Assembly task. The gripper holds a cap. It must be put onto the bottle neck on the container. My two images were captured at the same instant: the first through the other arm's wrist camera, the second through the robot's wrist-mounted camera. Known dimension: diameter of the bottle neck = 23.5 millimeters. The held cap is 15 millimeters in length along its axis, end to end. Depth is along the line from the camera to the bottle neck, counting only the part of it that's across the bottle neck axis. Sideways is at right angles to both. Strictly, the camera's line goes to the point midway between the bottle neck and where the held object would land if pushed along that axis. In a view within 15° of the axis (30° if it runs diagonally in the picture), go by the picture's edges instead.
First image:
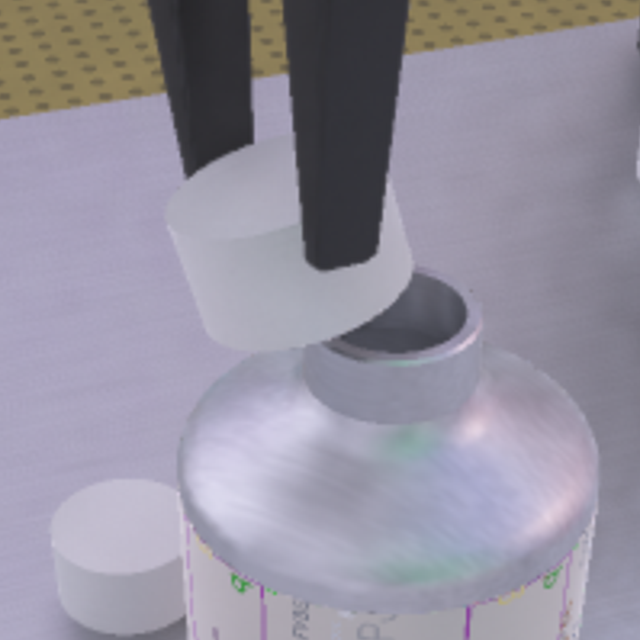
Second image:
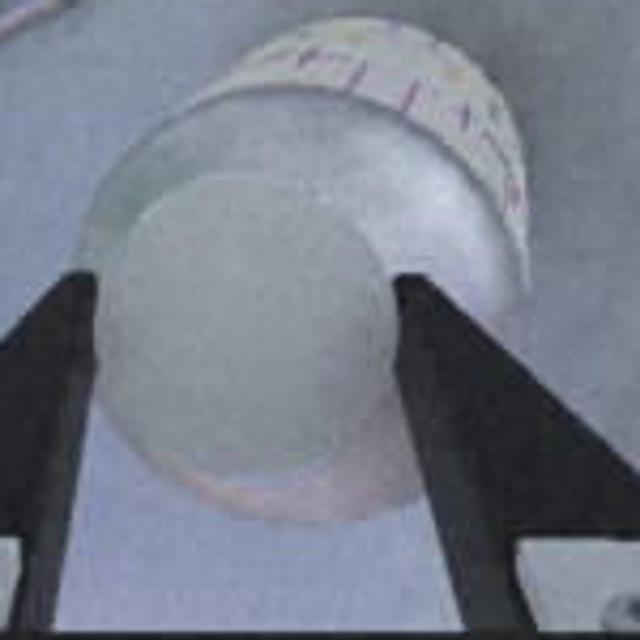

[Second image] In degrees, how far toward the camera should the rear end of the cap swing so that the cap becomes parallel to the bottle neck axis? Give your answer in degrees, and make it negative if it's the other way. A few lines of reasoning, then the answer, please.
Leading end at (241, 306)
10 mm back along its center line: (244, 323)
If it were straight, that would be at (220, 341)
The difference has a component of 26.4 px toward the camera
At about 9.8 px/mm, that's 26.4 / 9.8 = 2.7 mm
Its rear end leans asin(2.7 / 10) = 16° that way, so its leading end points away from the camera
So: -16

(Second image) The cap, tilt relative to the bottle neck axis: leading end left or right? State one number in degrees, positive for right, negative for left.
-7

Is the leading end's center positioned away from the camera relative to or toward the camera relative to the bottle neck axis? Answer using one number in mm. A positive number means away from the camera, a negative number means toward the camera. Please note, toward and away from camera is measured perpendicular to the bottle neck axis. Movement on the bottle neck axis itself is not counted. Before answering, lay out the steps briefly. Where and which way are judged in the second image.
The second image: leading end at (241, 306), bottle neck at (252, 396)
The first image: leading end at (308, 293), bottle neck at (393, 310)
Let g be the gap along the axis, d the offset away from the second image's camera, and s the offset to the right in the second image
s ≈ -5.5 mm
In the second image it looks -7.7 mm out along the axis: 0.44 g + 0.9 d + 0.04 s = -7.7
In the first image it looks 1.7 mm out along the axis: 0.84 g + 0.07 d + 0.54 s = 1.7
Solving: g = 6.5 mm, d = -11.5 mm
So: -11.5
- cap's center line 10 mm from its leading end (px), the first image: (285, 221)
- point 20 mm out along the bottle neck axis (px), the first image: (398, 171)
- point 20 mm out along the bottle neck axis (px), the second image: (211, 478)
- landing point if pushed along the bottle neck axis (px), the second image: (254, 286)
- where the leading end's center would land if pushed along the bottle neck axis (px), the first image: (308, 338)
